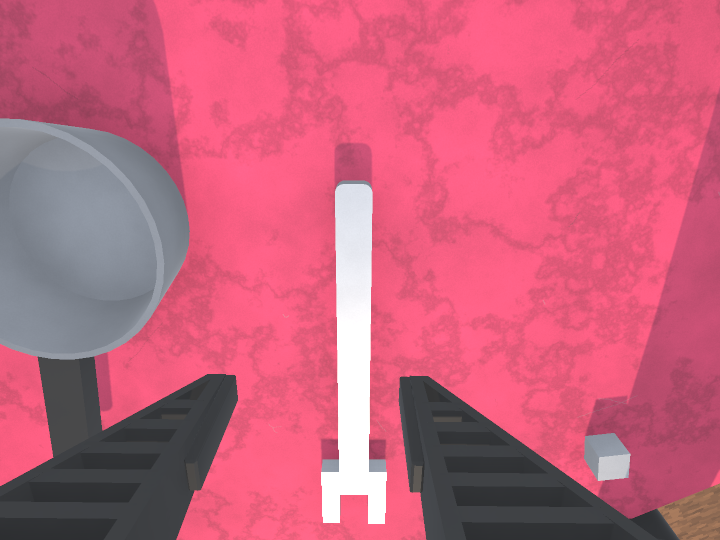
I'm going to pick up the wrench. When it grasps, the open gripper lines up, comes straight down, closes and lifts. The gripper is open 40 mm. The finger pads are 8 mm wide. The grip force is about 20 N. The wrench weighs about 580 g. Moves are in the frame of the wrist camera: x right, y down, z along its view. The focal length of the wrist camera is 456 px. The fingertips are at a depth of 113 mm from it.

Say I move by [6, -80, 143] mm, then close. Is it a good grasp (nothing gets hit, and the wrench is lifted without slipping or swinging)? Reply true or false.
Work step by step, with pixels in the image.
Open fingertips: [317, 179] and [388, 180]
Their height above the table: 8 mm
Way in: clear.
The fingers overlap it by 4 mm from their tips.
They meet a corner or a slope.
That's too steep for friction to hold.
Answer: false

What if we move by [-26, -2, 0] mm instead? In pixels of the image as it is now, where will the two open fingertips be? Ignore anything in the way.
[132, 380] and [293, 382]

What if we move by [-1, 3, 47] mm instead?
[269, 360] and [383, 361]
